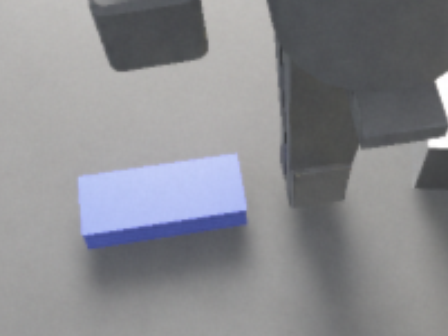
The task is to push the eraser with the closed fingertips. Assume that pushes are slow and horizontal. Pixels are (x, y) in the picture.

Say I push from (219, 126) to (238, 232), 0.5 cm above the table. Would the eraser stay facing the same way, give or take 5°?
No.
